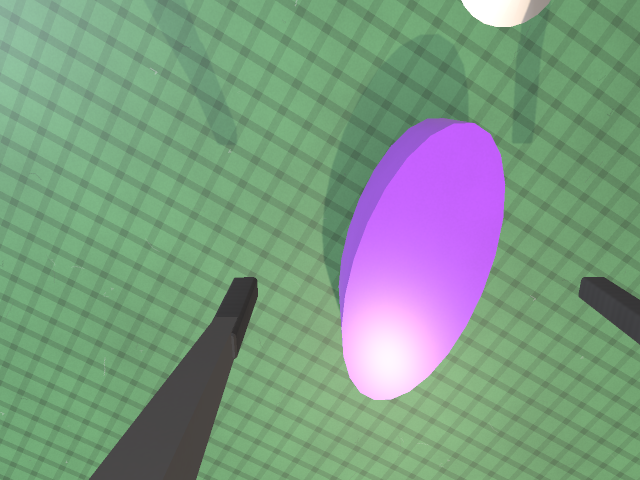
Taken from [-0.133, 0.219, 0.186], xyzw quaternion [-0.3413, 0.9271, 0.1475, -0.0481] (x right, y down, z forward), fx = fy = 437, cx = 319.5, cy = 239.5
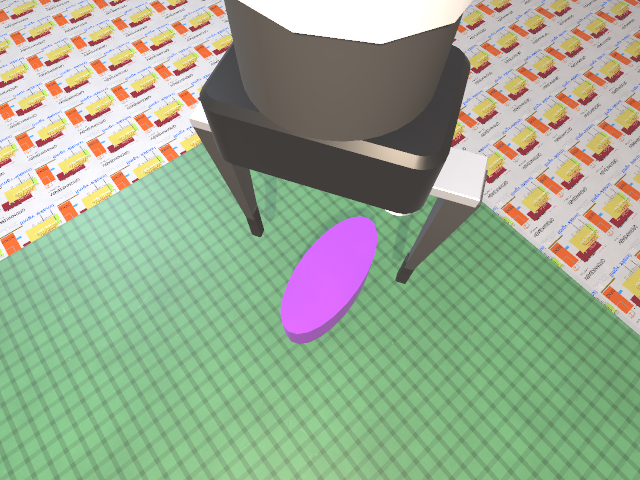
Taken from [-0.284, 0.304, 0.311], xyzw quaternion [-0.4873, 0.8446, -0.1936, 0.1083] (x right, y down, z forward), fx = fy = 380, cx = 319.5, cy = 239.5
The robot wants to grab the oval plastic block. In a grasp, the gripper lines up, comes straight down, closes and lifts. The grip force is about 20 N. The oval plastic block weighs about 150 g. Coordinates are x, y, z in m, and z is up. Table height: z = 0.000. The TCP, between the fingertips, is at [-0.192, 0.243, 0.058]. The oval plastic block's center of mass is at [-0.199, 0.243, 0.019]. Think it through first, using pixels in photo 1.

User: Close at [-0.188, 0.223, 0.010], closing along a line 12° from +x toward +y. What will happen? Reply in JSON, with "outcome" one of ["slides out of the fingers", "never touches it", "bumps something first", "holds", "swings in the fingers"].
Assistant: Open fingertips: [309, 138] and [520, 255]
Their height above the table: 0.010 m
Way in: clear.
The fingers overlap it by 0.029 m from their tips.
Width at the pads: 0.046 m
Once gripped, the pads press on it about 10° from head-on.
Weight: about 150 g
Center of mass: [409, 257], 0.022 m horizontally from the middle of where it's gripped
The pads can hold that.
Answer: {"outcome": "holds"}
